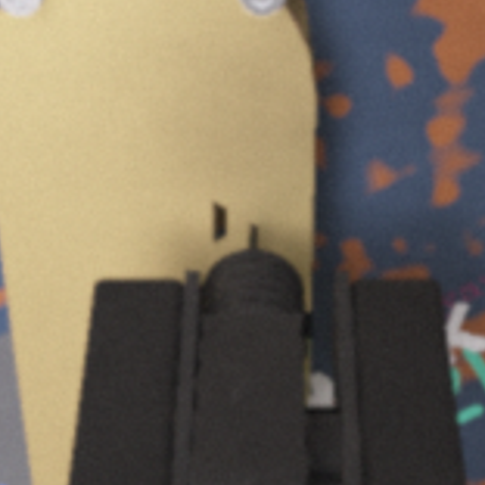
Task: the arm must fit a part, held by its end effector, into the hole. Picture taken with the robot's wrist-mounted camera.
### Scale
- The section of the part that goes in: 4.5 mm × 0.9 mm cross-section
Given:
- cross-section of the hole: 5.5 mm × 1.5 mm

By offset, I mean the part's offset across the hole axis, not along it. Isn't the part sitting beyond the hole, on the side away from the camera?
Yes
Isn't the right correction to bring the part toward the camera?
Yes
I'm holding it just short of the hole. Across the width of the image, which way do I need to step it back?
To the left.
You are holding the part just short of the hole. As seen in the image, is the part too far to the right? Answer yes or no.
Yes
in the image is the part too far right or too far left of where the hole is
too far right
